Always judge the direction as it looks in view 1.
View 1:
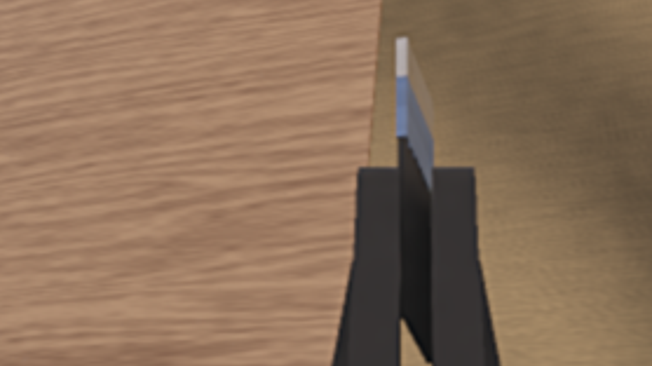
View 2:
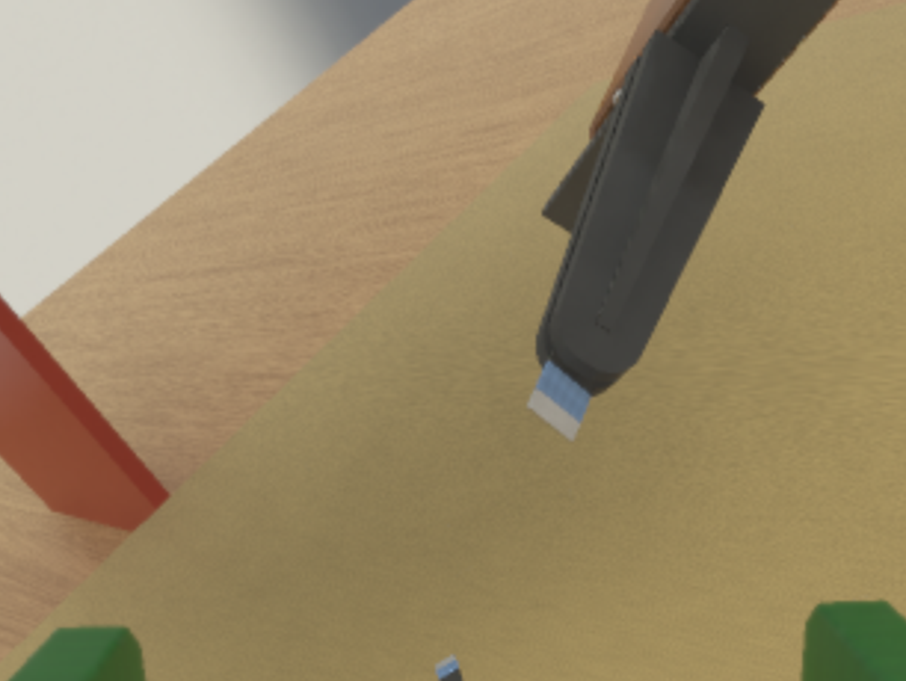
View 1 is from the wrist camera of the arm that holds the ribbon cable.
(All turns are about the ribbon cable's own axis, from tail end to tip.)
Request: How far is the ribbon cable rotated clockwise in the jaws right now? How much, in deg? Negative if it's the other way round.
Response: -14
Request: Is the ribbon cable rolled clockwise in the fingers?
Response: No
